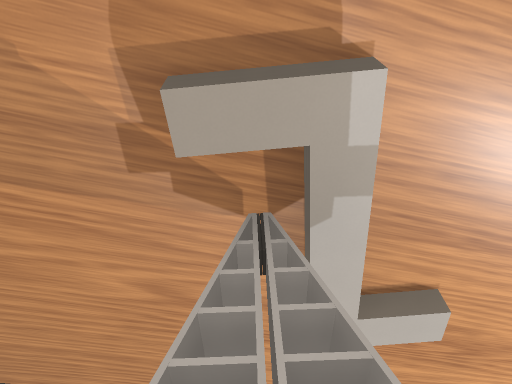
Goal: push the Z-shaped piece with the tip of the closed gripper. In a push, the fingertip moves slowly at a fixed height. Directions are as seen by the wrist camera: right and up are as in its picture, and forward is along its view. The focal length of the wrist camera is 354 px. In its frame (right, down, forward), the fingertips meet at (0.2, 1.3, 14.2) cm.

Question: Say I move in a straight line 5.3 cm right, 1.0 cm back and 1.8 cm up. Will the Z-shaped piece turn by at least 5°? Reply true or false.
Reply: true

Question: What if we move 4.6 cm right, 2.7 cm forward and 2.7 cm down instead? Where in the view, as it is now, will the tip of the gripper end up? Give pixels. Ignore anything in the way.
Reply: (354, 276)

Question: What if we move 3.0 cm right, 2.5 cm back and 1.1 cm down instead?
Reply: (352, 265)
